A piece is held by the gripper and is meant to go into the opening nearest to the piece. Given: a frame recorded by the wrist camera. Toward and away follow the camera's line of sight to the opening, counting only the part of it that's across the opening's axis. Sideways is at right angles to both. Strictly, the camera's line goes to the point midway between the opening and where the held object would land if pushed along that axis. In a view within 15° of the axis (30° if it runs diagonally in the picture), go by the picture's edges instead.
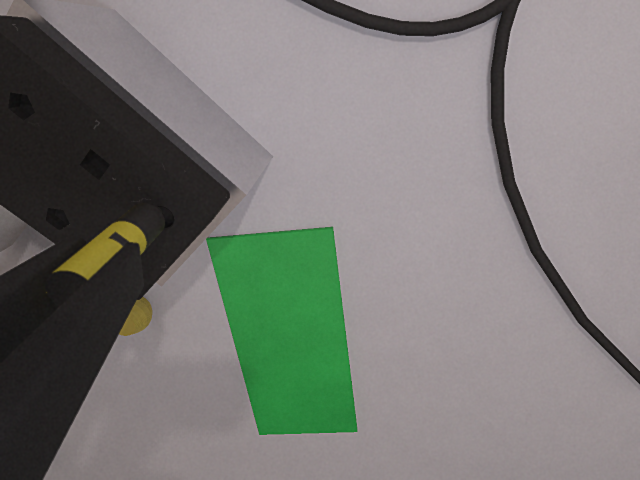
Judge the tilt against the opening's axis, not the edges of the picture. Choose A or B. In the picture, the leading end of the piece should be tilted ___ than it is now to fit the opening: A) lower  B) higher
A
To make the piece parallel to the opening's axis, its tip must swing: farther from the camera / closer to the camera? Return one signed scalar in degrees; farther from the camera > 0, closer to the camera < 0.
-2
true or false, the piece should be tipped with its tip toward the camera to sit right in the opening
true
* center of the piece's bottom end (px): (153, 213)
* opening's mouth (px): (161, 217)
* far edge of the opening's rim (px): (154, 224)
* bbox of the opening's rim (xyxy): [150, 207, 173, 228]
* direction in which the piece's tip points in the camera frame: [0.03, -0.44, 0.90]
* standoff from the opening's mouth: 4.9 mm
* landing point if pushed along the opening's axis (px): (159, 208)
